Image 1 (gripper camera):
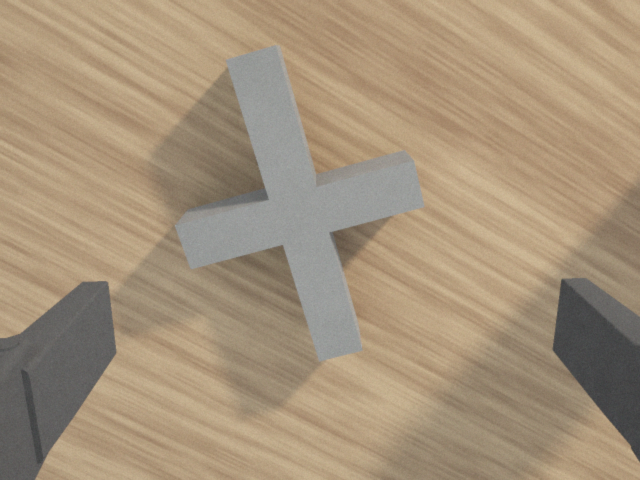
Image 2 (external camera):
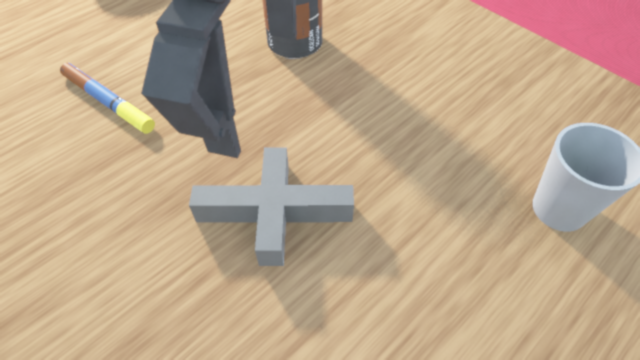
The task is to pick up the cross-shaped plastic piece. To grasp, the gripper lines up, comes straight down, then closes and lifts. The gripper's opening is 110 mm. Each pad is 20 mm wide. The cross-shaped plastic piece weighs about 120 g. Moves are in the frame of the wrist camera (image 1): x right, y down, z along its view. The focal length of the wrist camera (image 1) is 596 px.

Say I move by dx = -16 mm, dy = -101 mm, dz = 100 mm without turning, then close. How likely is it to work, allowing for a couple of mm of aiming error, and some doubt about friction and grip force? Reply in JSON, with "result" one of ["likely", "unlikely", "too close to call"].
{"result": "too close to call"}

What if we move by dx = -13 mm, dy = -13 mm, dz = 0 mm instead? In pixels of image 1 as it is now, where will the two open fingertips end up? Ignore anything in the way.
[59, 265] and [503, 262]
